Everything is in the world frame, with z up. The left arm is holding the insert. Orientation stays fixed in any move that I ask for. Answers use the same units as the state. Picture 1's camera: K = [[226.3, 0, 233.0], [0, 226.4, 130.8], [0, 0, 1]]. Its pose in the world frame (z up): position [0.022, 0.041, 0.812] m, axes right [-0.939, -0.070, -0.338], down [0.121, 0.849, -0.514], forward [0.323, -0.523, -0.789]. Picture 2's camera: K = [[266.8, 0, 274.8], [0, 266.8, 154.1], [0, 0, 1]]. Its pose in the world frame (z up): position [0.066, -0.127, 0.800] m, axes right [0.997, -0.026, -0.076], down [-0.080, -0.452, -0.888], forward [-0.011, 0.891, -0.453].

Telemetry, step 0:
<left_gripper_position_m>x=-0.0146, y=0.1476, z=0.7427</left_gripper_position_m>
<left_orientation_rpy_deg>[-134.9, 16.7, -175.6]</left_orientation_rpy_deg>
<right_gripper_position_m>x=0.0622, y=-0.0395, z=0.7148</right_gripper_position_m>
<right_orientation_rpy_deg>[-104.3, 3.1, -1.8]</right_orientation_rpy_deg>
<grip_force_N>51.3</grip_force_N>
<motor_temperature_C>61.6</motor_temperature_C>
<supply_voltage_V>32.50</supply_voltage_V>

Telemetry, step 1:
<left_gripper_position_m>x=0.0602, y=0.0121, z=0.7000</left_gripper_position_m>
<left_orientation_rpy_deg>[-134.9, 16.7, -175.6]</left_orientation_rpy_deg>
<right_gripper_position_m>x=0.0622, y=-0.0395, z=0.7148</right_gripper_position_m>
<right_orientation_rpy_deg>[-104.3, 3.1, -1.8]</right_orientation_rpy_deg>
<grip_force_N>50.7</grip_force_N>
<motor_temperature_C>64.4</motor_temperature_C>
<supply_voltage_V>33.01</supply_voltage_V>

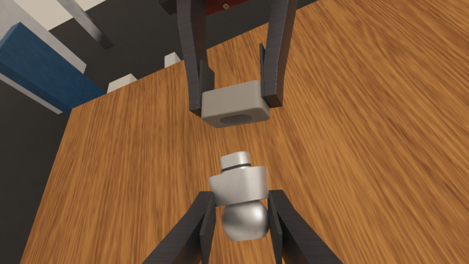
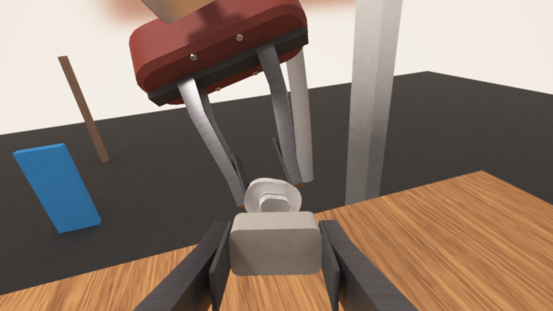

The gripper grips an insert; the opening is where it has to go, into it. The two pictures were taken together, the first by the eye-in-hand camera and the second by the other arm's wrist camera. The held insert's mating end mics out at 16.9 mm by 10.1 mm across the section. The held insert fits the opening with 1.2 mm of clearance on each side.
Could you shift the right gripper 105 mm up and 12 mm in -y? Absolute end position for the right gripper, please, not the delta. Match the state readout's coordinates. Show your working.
Now at x=0.0622, y=-0.0395, z=0.7148
Move by x=0.0000, y=-0.0120, z=0.1050
x: 0.0622 + 0.0000 = 0.0622
y: -0.0395 - 0.0120 = -0.0515
z: 0.7148 + 0.1050 = 0.8198
=> x=0.0622, y=-0.0515, z=0.8198
